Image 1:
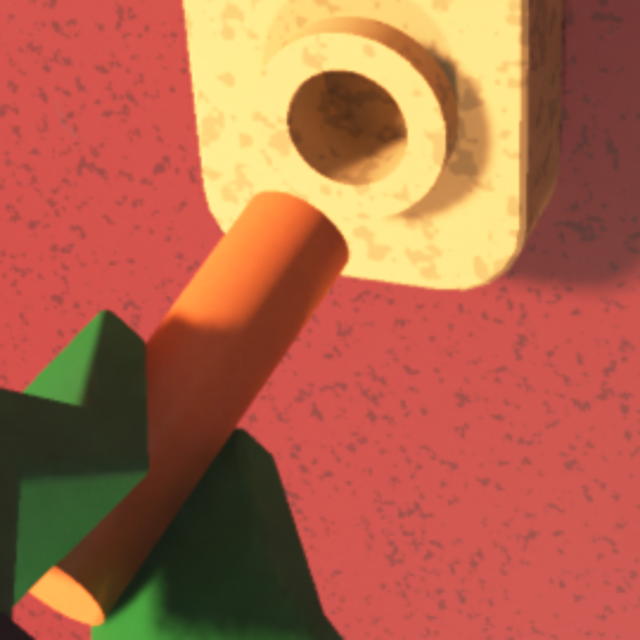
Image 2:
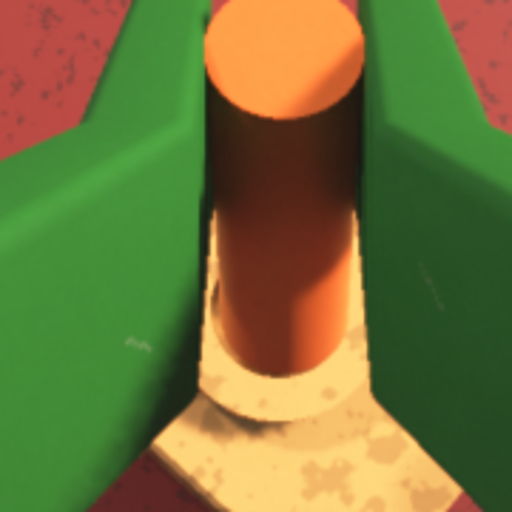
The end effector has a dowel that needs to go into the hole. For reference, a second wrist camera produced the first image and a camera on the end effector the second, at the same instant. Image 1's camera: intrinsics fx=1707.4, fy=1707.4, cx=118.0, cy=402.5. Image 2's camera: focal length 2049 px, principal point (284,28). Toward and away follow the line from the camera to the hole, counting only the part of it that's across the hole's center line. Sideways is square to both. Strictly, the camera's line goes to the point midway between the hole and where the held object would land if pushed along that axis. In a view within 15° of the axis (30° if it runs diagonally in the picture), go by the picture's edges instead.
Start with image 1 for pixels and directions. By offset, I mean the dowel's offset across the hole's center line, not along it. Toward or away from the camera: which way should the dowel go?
Away from the camera

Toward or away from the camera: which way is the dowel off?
Toward the camera

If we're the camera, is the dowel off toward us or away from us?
toward us

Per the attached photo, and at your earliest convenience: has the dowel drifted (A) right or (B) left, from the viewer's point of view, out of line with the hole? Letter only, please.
A

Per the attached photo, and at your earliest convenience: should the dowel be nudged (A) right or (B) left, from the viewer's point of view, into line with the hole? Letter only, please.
B

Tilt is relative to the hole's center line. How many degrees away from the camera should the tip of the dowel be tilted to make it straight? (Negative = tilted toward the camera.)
21.8°

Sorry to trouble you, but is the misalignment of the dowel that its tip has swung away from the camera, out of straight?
No
